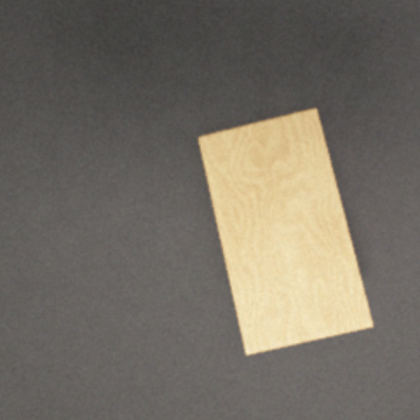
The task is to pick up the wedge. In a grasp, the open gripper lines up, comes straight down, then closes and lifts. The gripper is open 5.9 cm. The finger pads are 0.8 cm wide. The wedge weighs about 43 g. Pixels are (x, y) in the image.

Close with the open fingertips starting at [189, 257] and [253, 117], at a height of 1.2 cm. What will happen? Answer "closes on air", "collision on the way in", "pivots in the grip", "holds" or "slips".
slips
